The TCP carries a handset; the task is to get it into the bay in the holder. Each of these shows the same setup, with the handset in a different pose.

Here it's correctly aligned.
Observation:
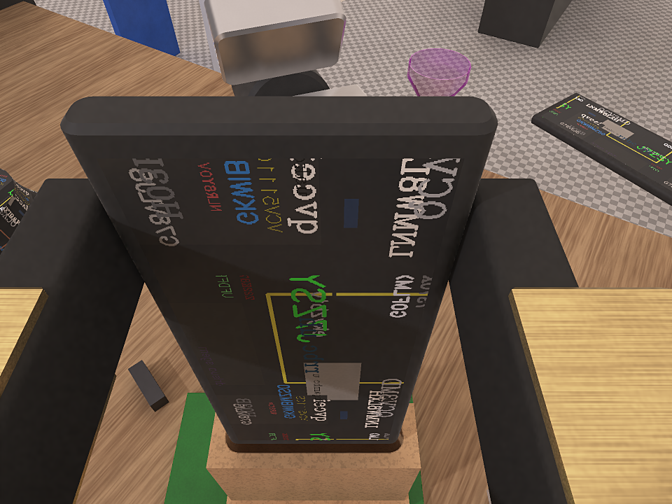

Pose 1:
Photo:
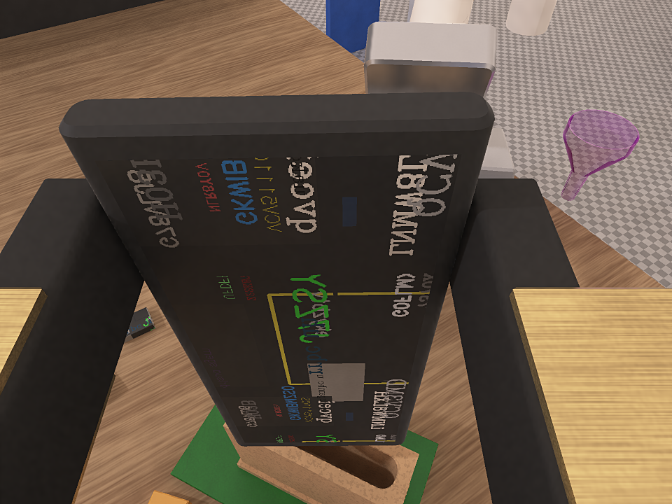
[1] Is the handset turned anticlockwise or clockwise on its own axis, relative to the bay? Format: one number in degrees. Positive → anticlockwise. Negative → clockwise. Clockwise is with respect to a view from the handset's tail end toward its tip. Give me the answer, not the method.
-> 25
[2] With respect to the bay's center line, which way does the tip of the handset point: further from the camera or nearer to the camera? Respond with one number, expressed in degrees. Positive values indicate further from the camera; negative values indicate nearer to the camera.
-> -1
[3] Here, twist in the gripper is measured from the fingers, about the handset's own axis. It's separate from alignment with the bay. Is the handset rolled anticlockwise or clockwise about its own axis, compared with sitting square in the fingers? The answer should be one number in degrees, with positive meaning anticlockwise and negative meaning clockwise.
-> 0
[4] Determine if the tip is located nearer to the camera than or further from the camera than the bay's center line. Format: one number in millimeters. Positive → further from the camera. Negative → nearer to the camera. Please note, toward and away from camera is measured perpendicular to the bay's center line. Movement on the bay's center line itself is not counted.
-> -4
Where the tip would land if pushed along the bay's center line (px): [321, 449]

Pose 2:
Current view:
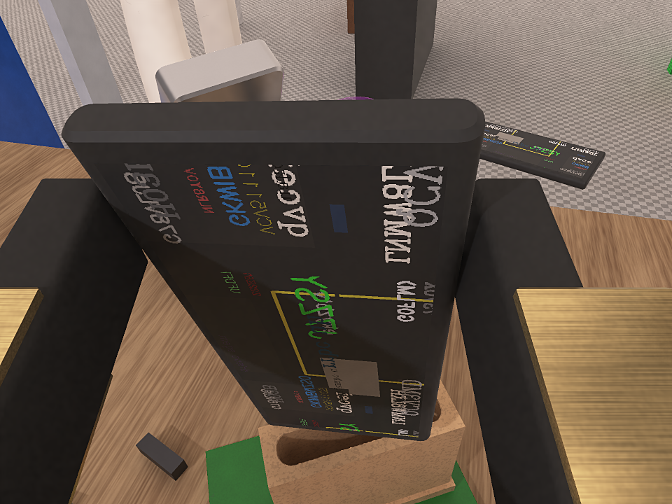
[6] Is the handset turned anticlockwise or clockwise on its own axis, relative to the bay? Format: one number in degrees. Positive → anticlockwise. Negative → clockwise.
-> -25
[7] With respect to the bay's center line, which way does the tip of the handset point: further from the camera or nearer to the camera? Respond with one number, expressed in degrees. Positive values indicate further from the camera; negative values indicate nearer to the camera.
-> 11
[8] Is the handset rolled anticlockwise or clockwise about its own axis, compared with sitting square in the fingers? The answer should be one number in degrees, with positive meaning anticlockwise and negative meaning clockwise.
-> -8
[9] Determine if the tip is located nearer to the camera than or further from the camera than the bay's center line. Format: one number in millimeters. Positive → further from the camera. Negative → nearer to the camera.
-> -2
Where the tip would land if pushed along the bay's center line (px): [346, 431]

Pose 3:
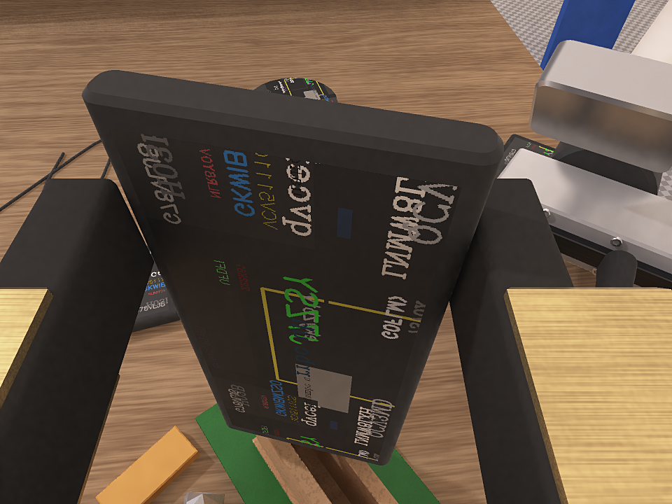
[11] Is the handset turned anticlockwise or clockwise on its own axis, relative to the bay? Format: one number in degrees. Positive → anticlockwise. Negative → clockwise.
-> 39
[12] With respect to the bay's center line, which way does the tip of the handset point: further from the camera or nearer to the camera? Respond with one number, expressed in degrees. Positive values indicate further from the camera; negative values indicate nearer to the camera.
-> 0
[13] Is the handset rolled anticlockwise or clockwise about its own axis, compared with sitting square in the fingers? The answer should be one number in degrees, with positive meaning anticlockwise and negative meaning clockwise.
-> -13
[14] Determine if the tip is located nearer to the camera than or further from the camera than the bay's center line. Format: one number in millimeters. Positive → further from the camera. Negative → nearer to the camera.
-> 7
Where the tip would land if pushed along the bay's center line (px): [307, 440]

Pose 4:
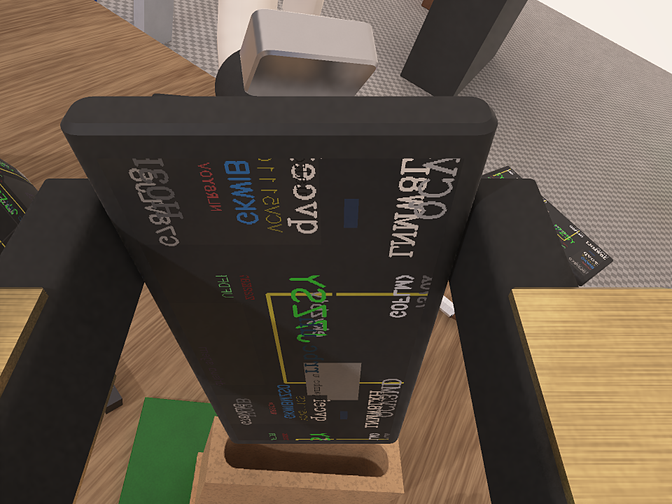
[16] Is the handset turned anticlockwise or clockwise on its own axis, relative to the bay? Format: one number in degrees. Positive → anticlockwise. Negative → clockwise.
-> -1
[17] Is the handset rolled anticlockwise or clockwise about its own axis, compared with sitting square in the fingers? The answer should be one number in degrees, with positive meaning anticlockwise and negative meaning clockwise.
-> 0
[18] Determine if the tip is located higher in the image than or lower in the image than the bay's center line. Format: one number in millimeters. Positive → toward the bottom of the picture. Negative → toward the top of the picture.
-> -3
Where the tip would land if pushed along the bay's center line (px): [303, 445]

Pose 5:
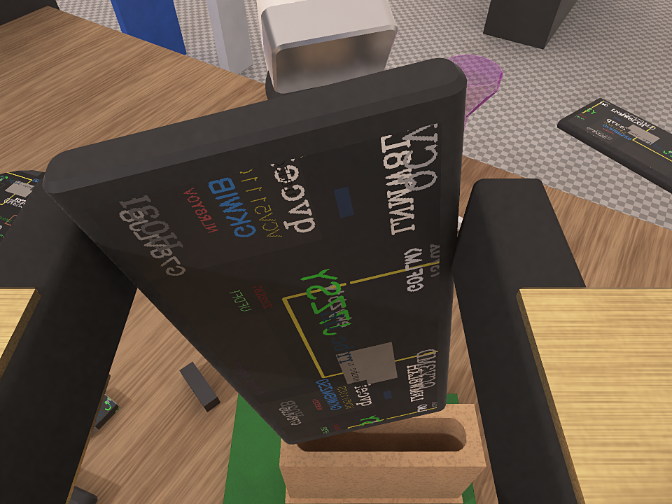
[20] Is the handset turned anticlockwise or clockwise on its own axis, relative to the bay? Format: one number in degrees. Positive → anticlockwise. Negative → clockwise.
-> 9
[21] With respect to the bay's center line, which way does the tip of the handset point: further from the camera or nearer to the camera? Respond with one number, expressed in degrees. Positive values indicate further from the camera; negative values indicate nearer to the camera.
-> 5
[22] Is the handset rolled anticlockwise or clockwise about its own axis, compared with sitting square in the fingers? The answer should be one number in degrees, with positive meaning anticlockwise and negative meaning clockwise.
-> 10
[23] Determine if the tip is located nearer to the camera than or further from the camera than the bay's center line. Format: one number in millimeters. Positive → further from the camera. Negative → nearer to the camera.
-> 1
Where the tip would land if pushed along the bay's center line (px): [362, 426]

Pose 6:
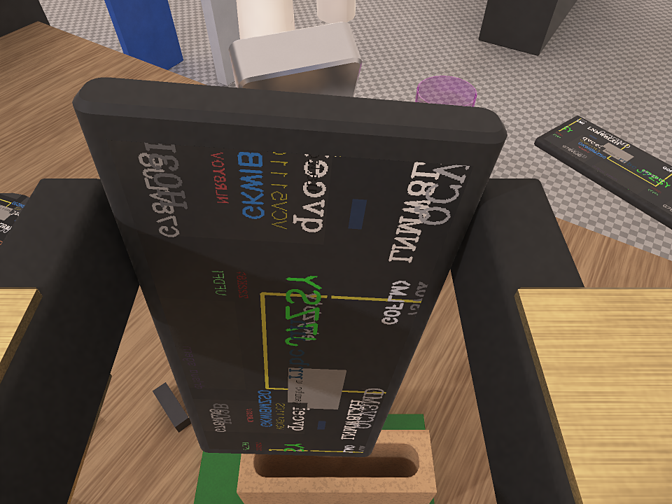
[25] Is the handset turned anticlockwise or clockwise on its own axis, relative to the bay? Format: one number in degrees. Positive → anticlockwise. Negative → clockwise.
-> 0
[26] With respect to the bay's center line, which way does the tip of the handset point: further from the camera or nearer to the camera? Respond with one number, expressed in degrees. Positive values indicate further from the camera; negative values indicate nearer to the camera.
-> -1
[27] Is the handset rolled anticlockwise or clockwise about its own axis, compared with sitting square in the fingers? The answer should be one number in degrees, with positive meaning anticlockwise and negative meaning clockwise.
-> 0
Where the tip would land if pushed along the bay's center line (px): [292, 460]

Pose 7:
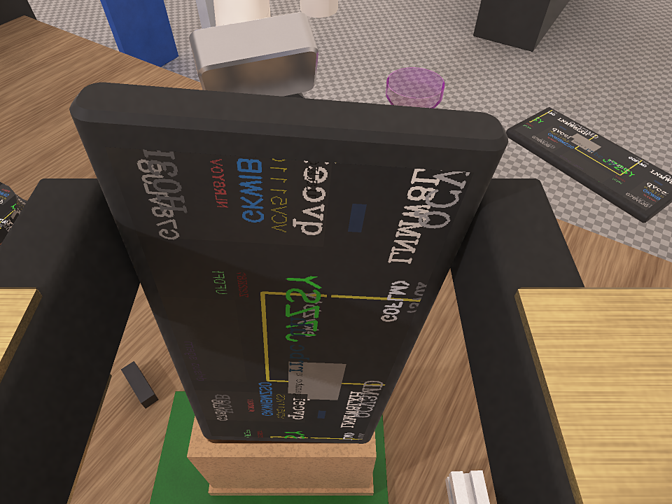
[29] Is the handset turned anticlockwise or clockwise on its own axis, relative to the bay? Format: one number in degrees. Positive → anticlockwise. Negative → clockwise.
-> 0
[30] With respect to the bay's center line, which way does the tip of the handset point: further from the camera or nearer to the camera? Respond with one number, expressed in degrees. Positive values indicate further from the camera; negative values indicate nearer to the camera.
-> 2
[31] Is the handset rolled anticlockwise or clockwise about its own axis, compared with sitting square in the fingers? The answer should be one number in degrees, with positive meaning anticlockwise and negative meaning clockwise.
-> 0
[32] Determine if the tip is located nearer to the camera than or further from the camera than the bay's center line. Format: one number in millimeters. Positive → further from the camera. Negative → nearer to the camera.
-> -10
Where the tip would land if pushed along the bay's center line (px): [292, 449]
